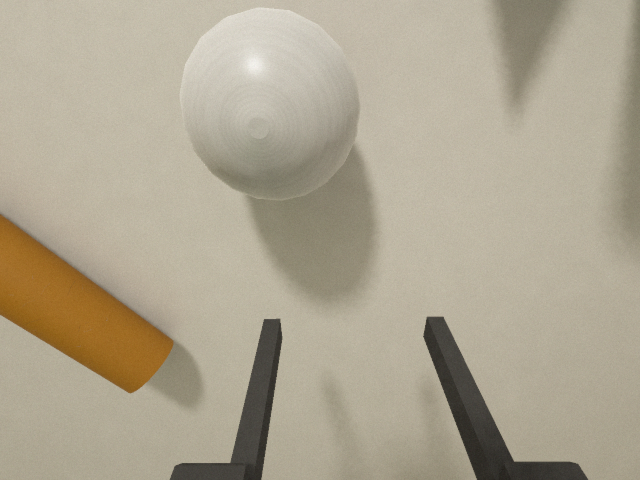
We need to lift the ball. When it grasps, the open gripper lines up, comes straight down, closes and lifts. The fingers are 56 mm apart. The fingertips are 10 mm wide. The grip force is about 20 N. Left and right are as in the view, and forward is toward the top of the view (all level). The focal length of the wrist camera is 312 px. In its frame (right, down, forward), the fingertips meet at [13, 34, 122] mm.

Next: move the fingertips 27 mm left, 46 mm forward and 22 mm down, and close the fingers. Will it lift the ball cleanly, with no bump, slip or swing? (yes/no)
no

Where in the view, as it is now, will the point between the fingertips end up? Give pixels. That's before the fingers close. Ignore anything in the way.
[283, 195]

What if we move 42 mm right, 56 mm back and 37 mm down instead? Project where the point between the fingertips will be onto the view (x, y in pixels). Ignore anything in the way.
[413, 353]

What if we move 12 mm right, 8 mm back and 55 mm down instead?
[365, 266]
